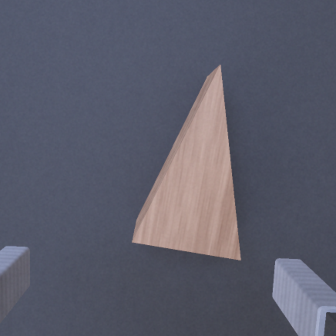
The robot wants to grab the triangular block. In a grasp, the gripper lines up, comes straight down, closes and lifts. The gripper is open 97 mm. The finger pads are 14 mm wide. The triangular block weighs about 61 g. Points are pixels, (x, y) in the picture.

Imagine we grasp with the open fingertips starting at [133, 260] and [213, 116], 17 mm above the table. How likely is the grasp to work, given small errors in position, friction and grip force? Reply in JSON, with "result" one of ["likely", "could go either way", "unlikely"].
{"result": "unlikely"}
